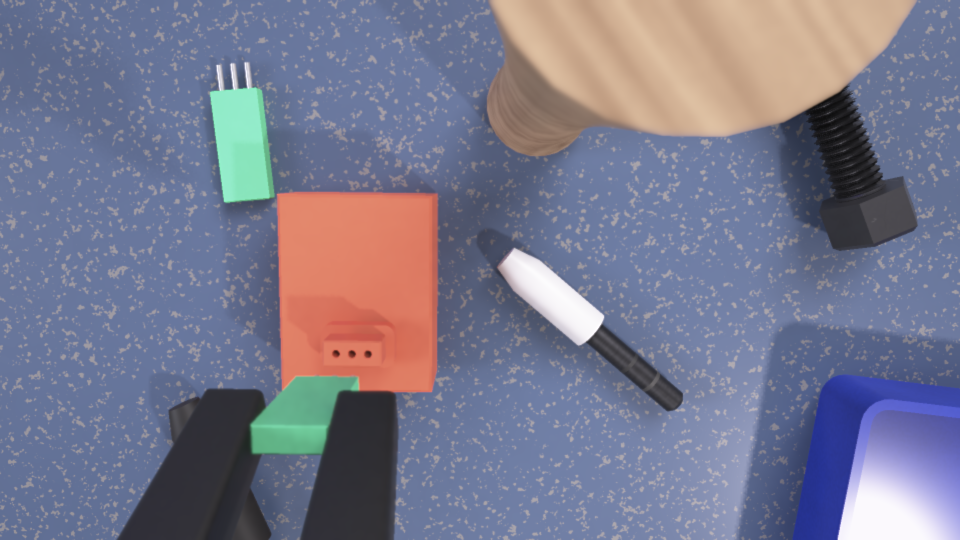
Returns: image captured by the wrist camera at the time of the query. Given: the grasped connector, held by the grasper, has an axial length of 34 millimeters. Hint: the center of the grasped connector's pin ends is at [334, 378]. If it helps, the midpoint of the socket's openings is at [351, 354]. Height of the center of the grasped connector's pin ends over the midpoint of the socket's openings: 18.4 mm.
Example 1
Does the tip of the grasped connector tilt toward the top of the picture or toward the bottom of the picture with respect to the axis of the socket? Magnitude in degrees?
0 degrees
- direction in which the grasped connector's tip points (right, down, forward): [0.00, -0.13, 0.99]
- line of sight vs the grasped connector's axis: 19 degrees
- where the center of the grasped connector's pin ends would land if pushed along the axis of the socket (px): [351, 354]
